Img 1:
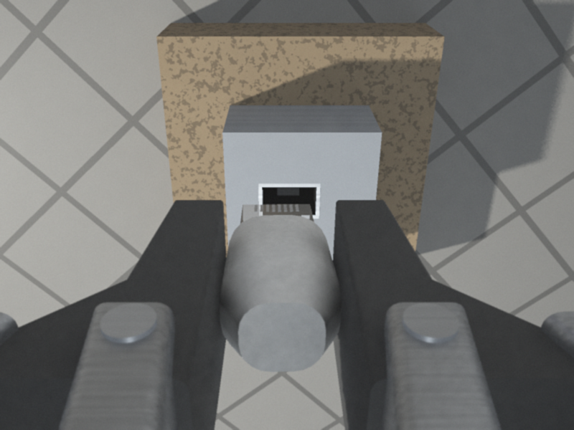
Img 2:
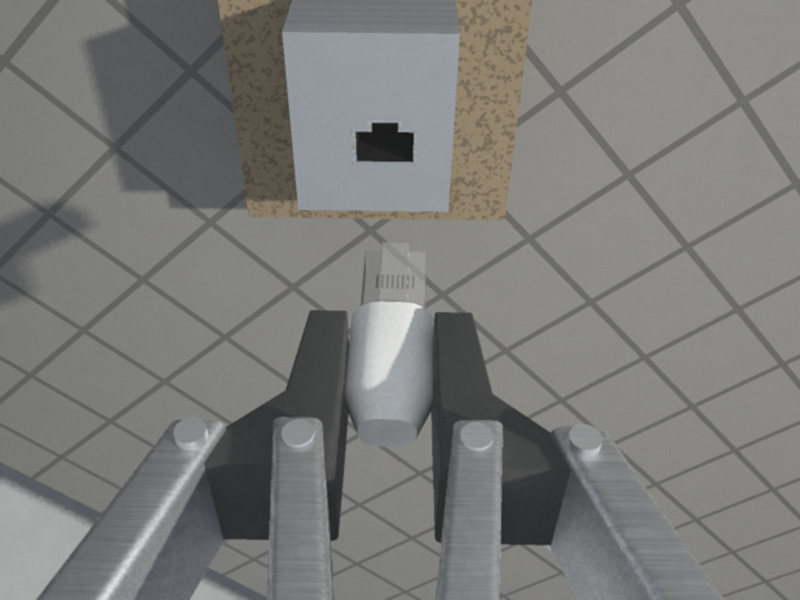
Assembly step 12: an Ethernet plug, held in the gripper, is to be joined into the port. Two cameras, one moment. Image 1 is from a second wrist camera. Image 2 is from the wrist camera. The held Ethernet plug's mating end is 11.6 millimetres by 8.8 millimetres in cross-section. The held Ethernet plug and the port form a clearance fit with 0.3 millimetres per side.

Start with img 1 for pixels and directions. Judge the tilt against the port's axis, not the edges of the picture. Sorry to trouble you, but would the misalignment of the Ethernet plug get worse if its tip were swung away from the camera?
Yes

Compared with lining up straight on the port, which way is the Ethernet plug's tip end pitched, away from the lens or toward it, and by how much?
Away from the lens, 9°

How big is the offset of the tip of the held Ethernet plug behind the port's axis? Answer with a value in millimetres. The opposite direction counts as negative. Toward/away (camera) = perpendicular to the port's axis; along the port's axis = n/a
-9.5
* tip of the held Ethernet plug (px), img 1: (276, 221)
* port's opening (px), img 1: (289, 201)
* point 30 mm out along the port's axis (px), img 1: (291, 277)
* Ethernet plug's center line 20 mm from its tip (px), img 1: (278, 270)
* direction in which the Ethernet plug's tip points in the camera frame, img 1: [-0.02, -0.33, 0.94]
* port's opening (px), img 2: (384, 147)
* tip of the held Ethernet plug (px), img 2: (395, 261)
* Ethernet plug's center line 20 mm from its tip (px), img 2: (391, 345)
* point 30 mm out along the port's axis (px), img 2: (380, 231)
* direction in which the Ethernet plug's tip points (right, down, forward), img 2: [0.04, -0.77, 0.64]
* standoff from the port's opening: 26.8 mm
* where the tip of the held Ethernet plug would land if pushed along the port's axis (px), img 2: (397, 185)
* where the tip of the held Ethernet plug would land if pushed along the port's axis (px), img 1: (277, 162)

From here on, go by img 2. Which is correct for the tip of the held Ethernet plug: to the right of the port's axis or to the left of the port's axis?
right

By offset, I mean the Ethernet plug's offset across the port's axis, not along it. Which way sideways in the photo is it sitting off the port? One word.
right

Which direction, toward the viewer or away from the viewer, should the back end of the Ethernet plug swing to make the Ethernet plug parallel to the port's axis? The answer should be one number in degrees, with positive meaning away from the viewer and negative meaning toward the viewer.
-9

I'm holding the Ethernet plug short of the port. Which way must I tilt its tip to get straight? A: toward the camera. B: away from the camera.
B
